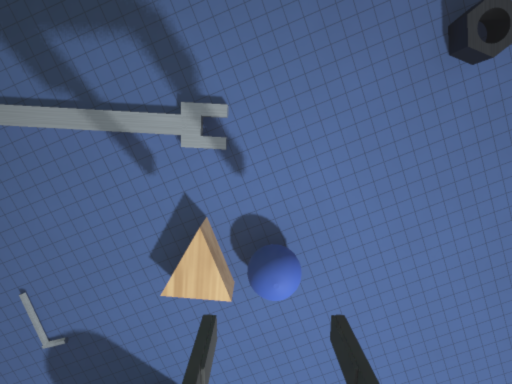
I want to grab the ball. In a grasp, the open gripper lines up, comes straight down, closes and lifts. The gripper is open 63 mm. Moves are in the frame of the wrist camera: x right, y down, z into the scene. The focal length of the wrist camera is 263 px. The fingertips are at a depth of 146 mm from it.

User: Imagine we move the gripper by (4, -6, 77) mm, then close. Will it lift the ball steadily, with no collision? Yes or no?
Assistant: Yes
